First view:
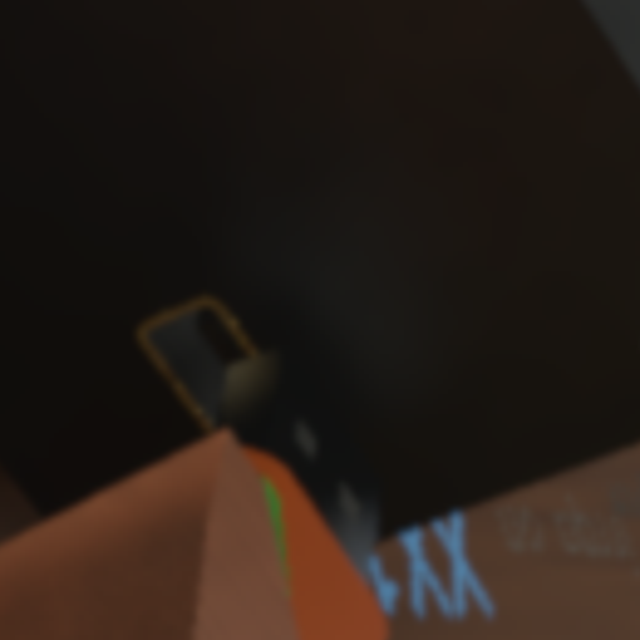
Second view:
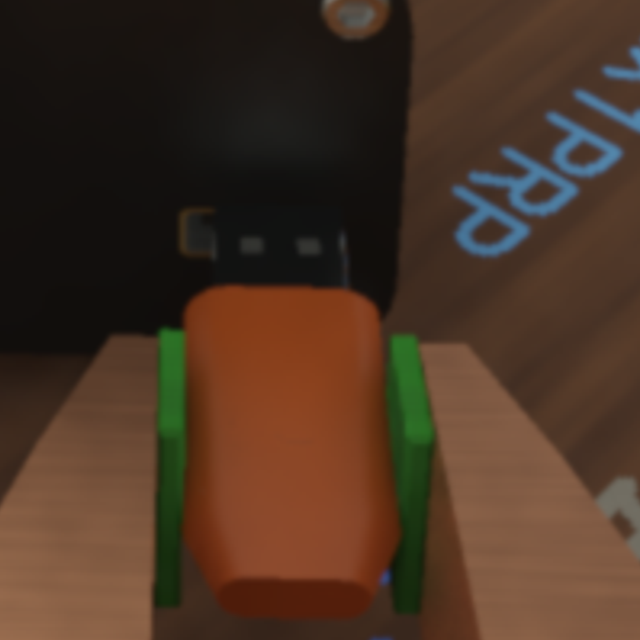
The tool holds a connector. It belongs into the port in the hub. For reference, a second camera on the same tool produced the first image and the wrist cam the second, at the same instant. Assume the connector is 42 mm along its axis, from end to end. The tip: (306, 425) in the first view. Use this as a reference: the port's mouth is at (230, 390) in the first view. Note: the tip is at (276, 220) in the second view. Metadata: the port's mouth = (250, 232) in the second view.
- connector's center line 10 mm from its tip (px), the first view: (286, 530)
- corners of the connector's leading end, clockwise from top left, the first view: (226, 365), (289, 341), (385, 484), (323, 506)
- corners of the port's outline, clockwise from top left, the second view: (184, 212), (316, 212), (315, 252), (185, 252)
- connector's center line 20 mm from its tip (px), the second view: (284, 383)
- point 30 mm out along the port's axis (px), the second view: (257, 482)
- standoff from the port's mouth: 3 mm
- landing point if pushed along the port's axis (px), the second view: (275, 196)
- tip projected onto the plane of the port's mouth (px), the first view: (312, 392)

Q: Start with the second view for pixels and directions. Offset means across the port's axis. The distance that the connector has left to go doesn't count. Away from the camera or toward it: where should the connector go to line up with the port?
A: Away from it

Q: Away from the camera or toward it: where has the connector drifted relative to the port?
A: Toward it

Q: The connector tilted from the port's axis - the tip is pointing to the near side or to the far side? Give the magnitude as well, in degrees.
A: 0.0°
